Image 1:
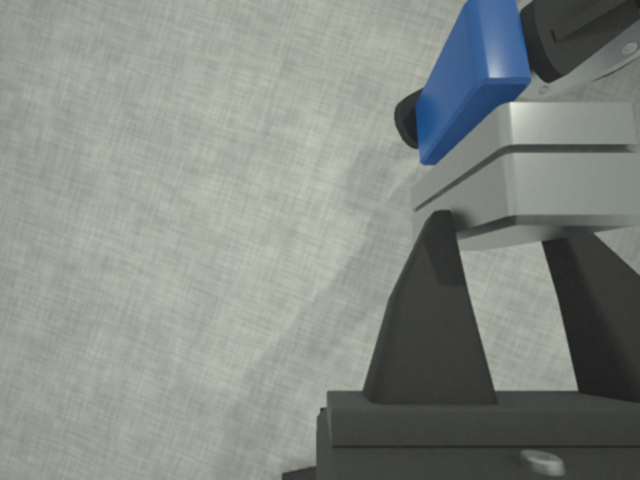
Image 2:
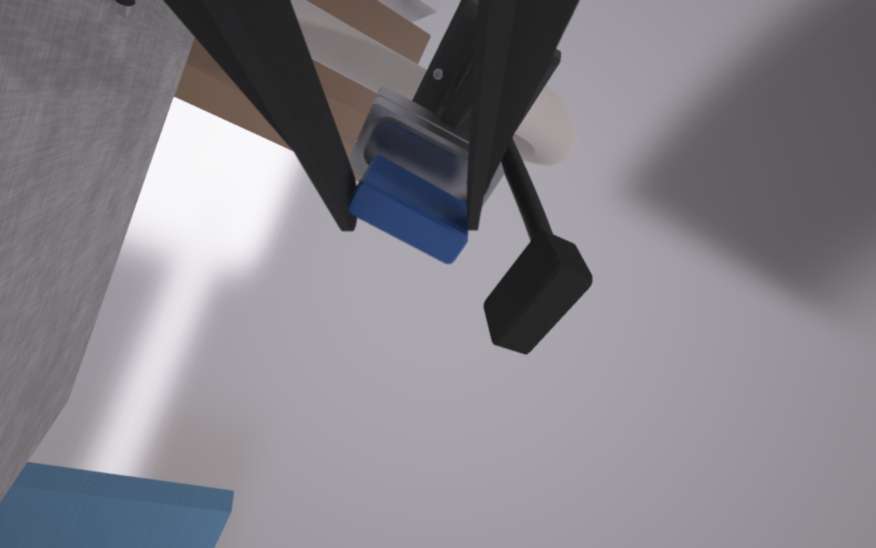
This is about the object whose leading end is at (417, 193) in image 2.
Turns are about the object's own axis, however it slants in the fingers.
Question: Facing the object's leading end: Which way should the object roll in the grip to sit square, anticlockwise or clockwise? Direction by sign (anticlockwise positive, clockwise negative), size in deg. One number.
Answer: -30
